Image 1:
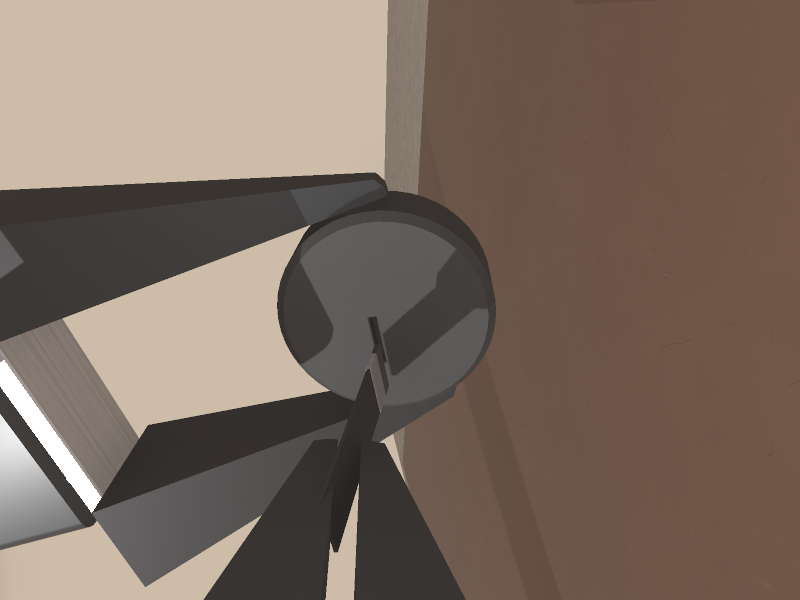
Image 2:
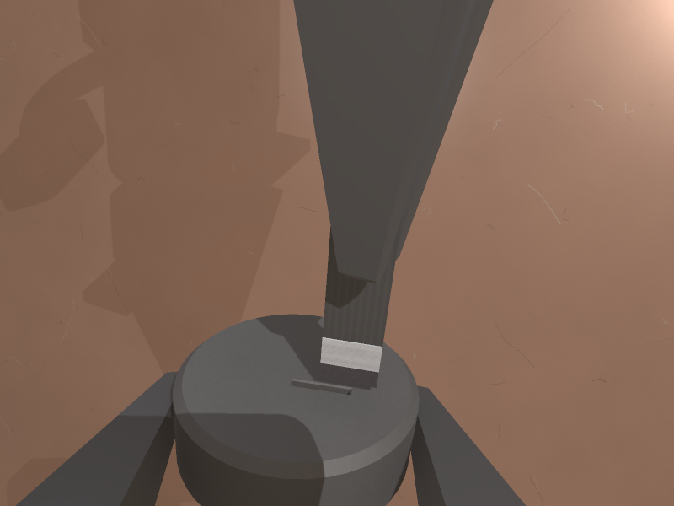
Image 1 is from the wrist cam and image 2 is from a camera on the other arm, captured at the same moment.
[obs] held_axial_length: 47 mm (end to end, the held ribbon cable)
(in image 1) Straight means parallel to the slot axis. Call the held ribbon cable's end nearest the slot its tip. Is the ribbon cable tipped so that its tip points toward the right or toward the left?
Its tip points toward the right.
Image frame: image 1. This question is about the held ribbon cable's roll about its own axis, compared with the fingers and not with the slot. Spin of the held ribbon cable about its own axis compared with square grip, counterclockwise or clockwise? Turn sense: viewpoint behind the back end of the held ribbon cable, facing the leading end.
Counterclockwise
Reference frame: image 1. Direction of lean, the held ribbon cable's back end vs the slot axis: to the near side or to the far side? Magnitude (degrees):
2° to the far side
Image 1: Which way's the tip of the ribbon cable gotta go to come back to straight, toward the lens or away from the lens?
Away
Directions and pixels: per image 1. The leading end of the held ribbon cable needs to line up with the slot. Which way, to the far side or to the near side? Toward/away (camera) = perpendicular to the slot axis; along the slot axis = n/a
Near side
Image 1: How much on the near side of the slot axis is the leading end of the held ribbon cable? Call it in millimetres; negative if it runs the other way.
-4.8
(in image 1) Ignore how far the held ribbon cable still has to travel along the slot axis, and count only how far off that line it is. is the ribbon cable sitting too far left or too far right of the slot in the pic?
too far right
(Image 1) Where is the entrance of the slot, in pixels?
(377, 340)
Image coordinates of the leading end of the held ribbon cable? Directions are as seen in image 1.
(382, 365)
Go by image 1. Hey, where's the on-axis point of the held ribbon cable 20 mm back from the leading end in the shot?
(363, 421)
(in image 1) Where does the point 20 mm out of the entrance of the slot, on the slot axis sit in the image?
(369, 391)
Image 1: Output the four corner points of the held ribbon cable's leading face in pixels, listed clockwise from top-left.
(374, 344), (379, 343), (389, 385), (384, 385)
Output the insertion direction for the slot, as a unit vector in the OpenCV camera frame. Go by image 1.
[0.05, -0.44, 0.90]
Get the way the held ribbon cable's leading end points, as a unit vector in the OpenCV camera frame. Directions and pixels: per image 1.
[0.16, -0.45, 0.88]
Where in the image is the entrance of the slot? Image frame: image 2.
(320, 386)
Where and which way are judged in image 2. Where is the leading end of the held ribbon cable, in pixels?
(348, 381)
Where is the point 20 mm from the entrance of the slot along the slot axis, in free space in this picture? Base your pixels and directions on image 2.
(328, 296)
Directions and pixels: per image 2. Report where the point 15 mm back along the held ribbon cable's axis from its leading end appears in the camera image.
(355, 318)
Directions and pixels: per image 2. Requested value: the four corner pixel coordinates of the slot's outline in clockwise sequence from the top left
(292, 379), (350, 388), (349, 393), (290, 384)
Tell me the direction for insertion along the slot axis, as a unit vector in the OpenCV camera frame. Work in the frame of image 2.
[-0.08, 0.90, 0.42]
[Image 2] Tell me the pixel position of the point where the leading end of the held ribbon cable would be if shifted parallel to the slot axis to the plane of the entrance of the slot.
(347, 390)
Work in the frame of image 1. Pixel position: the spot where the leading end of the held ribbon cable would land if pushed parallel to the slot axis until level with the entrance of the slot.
(382, 360)
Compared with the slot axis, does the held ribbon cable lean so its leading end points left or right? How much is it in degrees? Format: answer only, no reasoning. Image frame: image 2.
0°
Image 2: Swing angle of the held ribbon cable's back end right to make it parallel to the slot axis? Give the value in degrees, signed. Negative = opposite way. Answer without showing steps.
0
